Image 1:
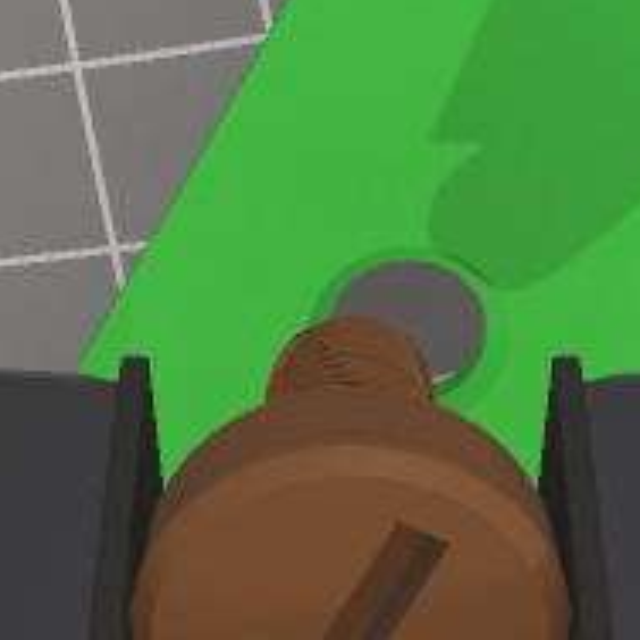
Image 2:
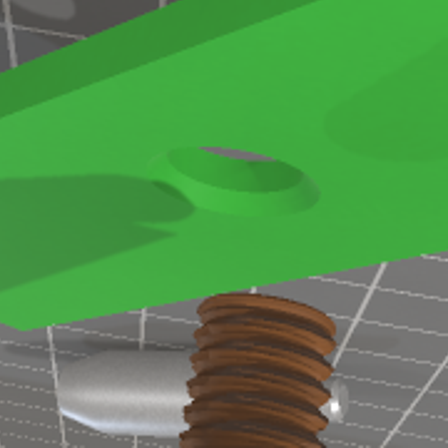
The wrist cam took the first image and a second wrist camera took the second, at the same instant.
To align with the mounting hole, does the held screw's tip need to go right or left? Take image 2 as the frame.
left
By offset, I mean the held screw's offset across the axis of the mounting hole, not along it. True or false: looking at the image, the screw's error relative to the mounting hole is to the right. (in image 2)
True
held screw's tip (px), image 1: (349, 388)
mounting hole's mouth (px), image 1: (408, 339)
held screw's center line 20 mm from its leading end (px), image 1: (350, 520)
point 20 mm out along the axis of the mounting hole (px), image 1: (419, 459)
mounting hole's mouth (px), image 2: (232, 183)
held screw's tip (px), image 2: (267, 314)
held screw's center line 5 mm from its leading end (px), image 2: (258, 392)
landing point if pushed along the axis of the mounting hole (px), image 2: (281, 193)
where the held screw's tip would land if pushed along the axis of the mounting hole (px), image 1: (349, 342)
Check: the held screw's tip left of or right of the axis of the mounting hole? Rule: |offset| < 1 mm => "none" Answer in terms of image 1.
left
